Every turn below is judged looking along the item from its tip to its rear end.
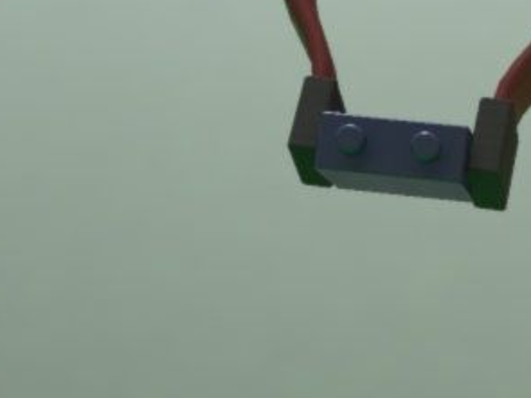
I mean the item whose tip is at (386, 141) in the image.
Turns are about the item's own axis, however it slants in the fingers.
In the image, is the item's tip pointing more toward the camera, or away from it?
Toward
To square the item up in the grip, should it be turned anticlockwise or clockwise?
Clockwise
